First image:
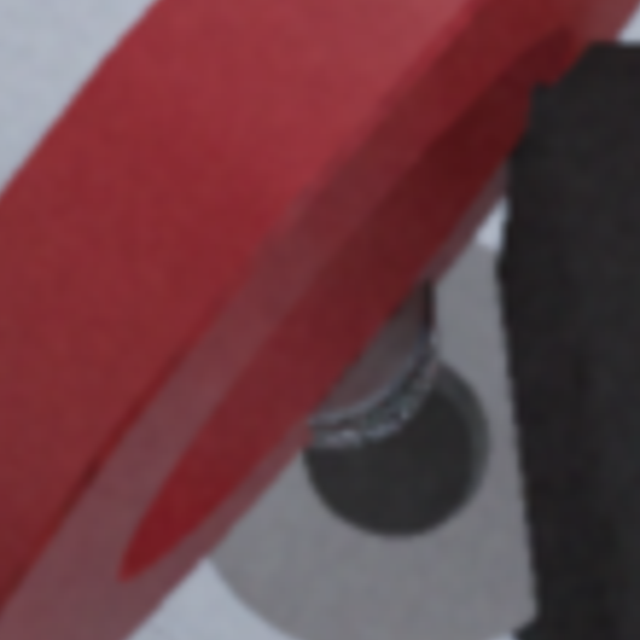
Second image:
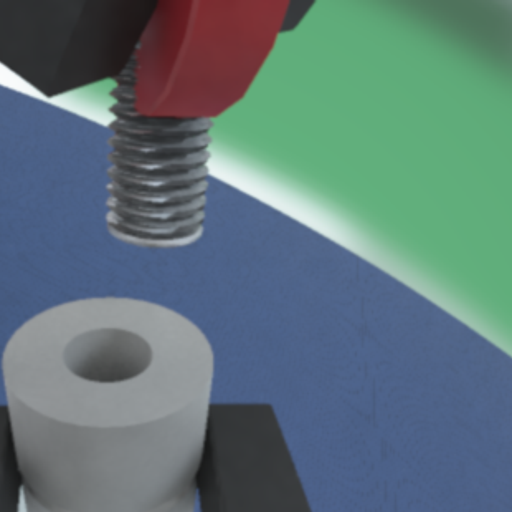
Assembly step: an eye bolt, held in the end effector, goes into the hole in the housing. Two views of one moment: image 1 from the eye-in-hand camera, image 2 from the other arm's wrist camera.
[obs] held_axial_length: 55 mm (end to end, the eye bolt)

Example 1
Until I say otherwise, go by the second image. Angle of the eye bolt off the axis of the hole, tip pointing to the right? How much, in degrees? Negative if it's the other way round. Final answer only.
-2
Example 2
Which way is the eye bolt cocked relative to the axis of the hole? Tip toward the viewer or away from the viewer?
Toward
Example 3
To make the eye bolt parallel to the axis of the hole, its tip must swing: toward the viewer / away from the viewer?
Away
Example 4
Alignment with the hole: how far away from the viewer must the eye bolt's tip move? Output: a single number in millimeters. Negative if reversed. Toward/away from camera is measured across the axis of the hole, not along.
-0.3
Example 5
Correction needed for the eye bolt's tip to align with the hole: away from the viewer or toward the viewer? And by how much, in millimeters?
Toward, 0.3 mm
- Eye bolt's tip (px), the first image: (337, 347)
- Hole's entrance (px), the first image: (396, 443)
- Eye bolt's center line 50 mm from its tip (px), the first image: (226, 161)
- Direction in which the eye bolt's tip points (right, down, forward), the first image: [0.08, 0.15, 0.99]
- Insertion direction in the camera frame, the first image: [0.01, 0.16, 0.99]
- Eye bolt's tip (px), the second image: (154, 229)
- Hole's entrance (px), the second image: (107, 353)
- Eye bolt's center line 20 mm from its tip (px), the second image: (165, 32)
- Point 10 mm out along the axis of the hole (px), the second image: (106, 278)
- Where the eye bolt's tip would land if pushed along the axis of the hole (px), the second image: (149, 352)
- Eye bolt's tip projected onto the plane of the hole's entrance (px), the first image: (335, 378)
